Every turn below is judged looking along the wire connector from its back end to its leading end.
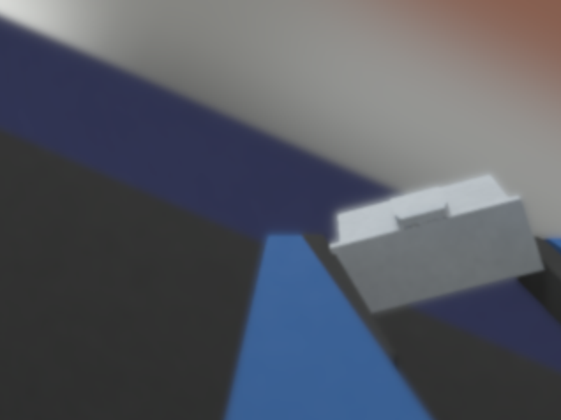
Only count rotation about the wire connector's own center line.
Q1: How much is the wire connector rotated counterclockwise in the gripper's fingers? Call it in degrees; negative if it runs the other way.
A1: 17
